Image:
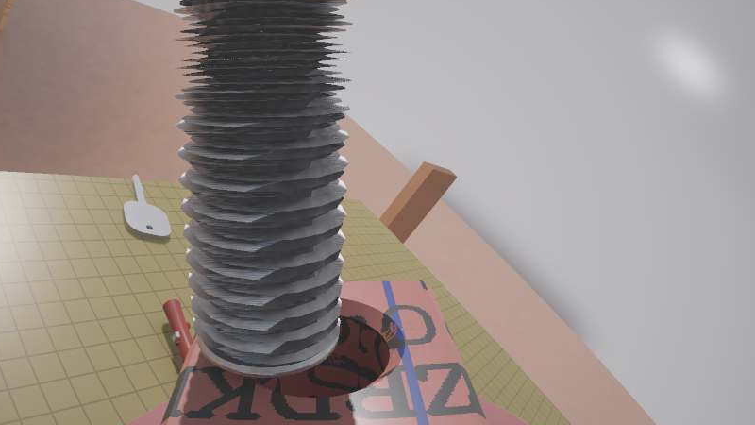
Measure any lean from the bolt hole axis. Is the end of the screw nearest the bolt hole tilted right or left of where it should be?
left
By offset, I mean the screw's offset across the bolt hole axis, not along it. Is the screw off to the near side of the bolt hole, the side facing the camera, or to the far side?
near
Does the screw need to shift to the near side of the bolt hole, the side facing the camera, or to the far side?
far
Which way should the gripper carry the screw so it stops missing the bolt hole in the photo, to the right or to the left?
It should carry it to the right.
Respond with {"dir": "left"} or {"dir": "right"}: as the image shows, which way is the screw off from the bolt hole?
{"dir": "left"}
